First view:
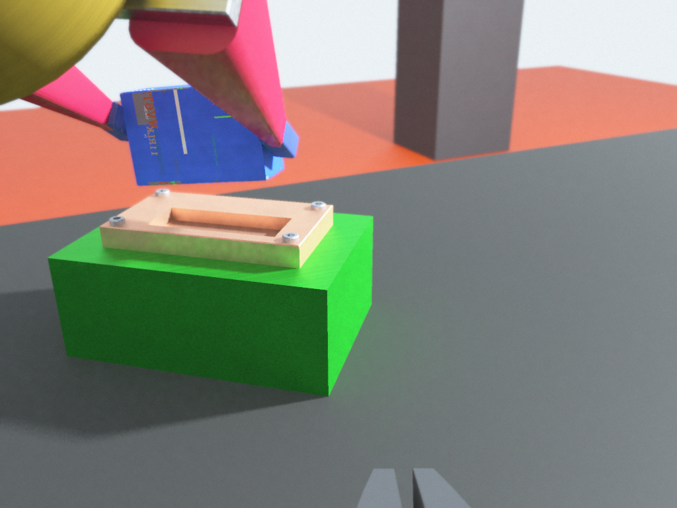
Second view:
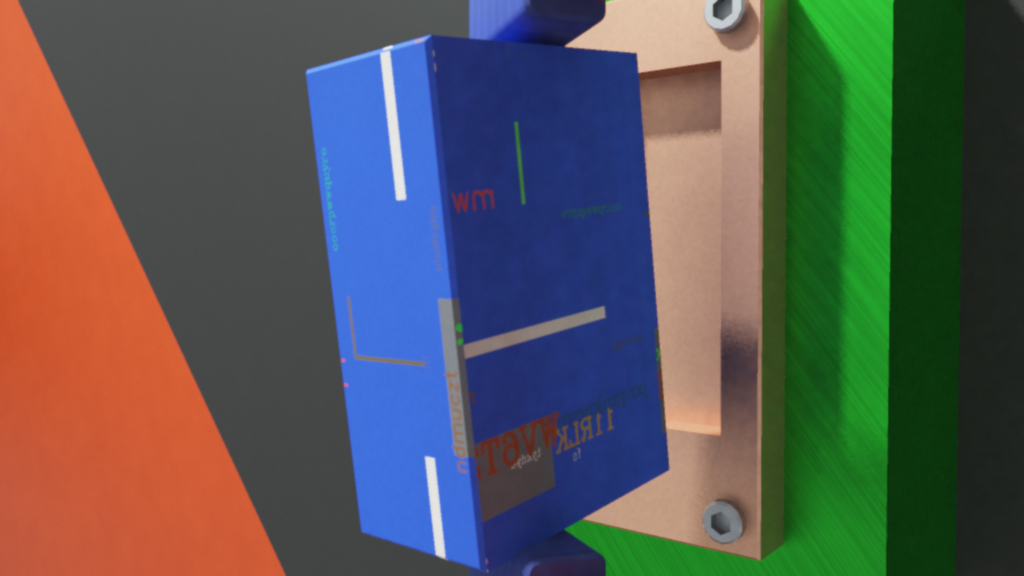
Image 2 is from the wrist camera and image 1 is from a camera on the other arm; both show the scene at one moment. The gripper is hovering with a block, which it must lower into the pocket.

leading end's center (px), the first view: (211, 178)
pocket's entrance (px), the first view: (220, 221)
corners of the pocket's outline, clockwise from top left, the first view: (146, 224), (171, 207), (292, 218), (274, 237)
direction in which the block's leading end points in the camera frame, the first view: [0.09, 0.95, 0.31]
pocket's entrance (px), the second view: (656, 250)
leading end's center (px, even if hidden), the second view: (592, 267)
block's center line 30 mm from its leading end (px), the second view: (444, 299)
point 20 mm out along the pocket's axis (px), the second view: (589, 251)
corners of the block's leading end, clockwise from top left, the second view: (520, 81), (636, 57), (668, 464), (554, 445)
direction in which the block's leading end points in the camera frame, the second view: [0.67, -0.15, 0.73]
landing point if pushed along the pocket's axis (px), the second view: (657, 264)
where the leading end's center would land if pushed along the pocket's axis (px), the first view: (214, 221)
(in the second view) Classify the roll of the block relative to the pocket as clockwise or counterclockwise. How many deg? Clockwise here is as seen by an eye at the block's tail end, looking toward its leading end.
counterclockwise, 1°
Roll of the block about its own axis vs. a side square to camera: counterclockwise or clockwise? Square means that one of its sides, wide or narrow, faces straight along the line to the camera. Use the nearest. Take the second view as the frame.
clockwise
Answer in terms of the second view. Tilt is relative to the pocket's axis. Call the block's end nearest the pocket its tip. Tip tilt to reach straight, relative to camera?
4° away from the camera.
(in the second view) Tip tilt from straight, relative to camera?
4° toward the camera.
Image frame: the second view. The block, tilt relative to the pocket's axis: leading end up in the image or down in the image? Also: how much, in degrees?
up, 6°
